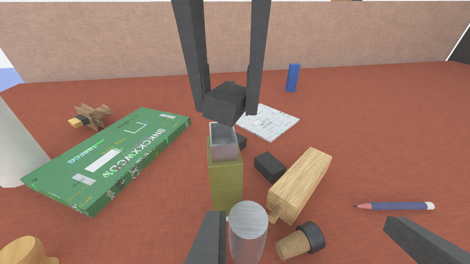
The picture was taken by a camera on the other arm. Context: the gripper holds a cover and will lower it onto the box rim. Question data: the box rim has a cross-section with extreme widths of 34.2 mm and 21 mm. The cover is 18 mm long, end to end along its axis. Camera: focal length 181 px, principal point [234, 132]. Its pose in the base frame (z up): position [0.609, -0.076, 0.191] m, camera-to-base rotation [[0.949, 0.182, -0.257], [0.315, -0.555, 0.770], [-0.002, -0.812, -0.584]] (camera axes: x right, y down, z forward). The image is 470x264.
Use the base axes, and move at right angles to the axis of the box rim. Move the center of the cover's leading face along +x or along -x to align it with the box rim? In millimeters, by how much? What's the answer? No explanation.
-x, 2.2 mm
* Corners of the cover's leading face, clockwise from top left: [202, 117], [223, 100], [247, 108], [231, 127]
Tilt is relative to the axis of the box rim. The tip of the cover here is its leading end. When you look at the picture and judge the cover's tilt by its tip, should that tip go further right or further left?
The tip should go further right.
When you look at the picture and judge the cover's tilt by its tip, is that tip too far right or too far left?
The tip is too far left.
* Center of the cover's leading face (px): [227, 112]
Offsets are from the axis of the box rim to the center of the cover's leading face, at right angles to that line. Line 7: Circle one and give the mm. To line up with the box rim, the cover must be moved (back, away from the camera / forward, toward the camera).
Forward, toward the camera, 5.0 mm
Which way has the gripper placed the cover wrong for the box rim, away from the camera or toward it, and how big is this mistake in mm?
Away from the camera, 5.0 mm.
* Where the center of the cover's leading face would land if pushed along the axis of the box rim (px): [227, 128]
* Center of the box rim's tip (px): [222, 132]
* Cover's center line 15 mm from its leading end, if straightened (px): [226, 95]
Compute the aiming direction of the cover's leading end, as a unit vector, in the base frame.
[-0.15, -0.07, -0.99]
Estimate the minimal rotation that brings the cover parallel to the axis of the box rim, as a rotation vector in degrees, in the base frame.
[4, -9, 0]
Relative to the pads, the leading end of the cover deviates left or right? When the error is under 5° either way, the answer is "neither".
Left
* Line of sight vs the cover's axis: 62°
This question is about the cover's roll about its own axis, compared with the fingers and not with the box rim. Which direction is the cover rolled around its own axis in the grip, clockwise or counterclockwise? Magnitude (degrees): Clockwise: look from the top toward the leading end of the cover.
Clockwise, 14°
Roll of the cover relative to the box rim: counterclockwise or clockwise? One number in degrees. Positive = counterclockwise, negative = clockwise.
-30
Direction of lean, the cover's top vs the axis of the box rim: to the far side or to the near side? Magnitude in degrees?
Far side, 1°
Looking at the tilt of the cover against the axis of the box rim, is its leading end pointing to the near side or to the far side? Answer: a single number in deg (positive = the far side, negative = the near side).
-1
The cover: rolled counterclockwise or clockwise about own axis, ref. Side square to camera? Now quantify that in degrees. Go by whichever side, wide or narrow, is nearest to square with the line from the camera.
Clockwise, 19°
